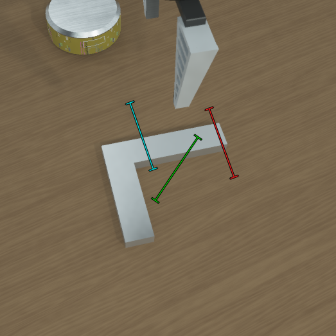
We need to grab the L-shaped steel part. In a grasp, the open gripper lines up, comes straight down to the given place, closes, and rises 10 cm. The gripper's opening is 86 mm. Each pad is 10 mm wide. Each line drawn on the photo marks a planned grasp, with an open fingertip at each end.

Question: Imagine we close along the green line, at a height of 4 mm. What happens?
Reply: A finger hits the L-shaped steel part on the way in.
